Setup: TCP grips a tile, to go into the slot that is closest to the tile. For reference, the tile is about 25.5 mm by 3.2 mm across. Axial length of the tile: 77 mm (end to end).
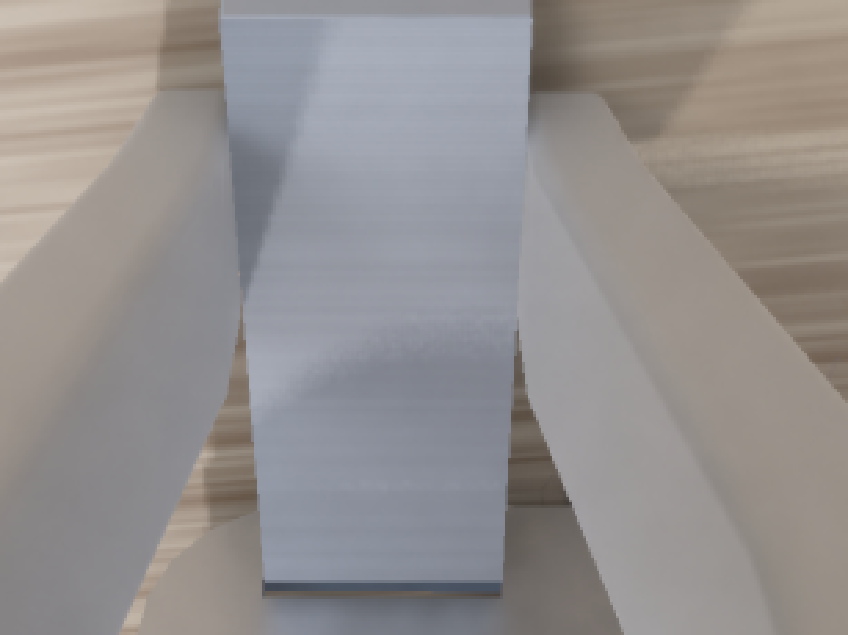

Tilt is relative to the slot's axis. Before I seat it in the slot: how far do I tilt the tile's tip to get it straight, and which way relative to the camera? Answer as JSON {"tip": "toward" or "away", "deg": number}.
{"tip": "away", "deg": 5}
